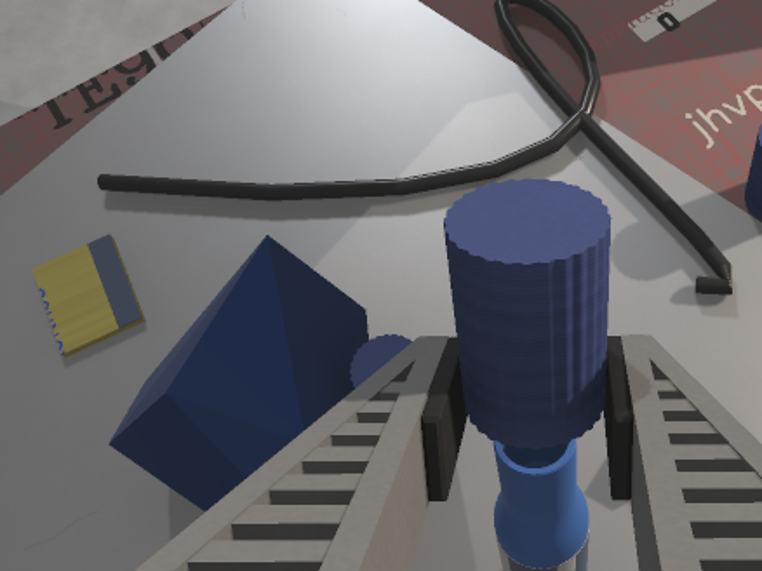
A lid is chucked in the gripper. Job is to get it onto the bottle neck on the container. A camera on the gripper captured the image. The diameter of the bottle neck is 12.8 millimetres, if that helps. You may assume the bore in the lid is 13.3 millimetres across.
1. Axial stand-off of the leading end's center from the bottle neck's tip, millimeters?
19.0 mm

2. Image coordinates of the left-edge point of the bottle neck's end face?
x=492, y=440

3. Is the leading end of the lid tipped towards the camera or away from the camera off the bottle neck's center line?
towards

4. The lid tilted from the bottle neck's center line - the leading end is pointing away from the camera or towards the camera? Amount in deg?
towards, 18°

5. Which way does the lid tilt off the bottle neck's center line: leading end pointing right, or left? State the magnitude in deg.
left, 1°

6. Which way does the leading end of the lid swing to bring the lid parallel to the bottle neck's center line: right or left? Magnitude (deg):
right, 1°

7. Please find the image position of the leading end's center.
x=535, y=400

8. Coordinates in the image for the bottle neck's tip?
x=534, y=437

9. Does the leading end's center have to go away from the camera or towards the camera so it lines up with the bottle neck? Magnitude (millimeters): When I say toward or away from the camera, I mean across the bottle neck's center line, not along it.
away, 4.7 mm

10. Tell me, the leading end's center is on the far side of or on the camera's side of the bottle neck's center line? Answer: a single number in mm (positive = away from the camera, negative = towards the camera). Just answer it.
-4.7

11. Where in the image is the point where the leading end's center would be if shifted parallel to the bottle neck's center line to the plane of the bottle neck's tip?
x=540, y=465

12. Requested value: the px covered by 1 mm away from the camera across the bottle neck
5.8

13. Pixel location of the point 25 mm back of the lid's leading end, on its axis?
x=527, y=228

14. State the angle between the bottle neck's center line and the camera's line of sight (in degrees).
28°
